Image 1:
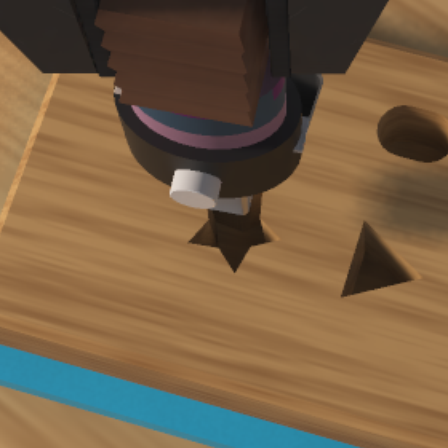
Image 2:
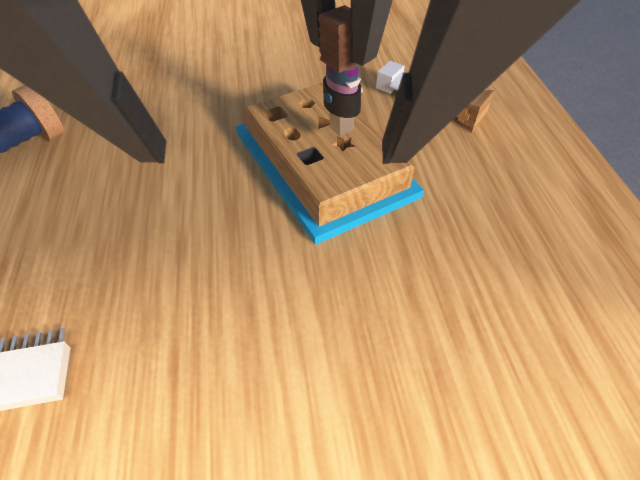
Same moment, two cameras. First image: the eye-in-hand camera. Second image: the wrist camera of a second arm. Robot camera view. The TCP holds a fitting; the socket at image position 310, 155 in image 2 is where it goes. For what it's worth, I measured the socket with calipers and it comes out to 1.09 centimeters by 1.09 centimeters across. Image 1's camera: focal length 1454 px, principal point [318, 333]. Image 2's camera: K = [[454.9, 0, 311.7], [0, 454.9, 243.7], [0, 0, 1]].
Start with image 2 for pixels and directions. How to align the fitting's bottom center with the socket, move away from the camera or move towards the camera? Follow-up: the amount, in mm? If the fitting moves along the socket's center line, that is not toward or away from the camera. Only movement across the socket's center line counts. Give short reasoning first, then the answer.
Image 2: bottom at [341, 128], socket at [310, 155]
Image 1: bottom at [221, 179], socket at [277, 97]
Let g be the gap along the axis, d the offset away from image 2's camera, and s the offset to the right in image 2
s ≈ 16.8 mm
In image 2 it looks 13.7 mm out along the axis: 0.76 g + 0.65 d - 0.03 s = 13.7
In image 1 it looks -9.7 mm out along the axis: 0.41 g - 0.76 d - 0.51 s = -9.7
Solving: g = 11.9 mm, d = 7.9 mm
So: 7.9 mm towards
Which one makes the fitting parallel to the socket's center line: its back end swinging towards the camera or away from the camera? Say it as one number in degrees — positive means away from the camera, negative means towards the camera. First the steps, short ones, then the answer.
If it were straight, the fitting would be seen about 52° from end-on
It's seen about 54° from end-on
Its back end leans 54 - 52 = 2° away from the camera, so its bottom points towards the camera
So: -2
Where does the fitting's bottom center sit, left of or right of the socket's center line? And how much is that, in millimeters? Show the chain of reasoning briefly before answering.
Bottom at [341, 128], socket at [310, 155]
Gap along the axis ≈ 11.8 mm
Pushed straight in, it lands at [341, 146]
Its miss has a component of 30.8 px right
Scale that way ≈ 1.83 px/mm
Offset = 30.8 / 1.83 = 16.8 mm
So: 16.8 mm right
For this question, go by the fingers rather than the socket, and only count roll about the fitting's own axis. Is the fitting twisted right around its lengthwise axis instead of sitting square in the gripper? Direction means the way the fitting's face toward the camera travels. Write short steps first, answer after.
Across its bottom, its midline runs from [334, 132] to [348, 125]
Square in the fingers, that would run from [336, 132] to [347, 124]
So it's rolled about 11° left
So: no
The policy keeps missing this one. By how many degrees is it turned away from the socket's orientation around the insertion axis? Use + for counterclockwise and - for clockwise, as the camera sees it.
6°
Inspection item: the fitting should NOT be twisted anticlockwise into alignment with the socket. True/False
True
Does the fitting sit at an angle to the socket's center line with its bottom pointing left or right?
right
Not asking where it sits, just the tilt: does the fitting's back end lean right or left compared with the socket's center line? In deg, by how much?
2° left
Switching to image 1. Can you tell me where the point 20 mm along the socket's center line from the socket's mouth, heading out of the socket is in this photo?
[266, 36]
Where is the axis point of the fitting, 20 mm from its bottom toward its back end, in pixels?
[211, 120]
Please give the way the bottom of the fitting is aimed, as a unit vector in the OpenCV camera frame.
[0.00, 0.27, 0.96]
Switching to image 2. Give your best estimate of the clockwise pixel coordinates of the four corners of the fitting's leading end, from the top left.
[329, 128], [343, 121], [353, 129], [340, 136]
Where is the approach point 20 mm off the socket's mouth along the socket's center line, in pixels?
[309, 125]
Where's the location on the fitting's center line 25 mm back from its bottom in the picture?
[341, 86]
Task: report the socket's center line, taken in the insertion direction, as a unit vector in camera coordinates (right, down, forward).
[0.01, 0.62, 0.79]
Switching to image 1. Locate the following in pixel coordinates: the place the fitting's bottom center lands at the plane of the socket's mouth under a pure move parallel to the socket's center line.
[229, 208]
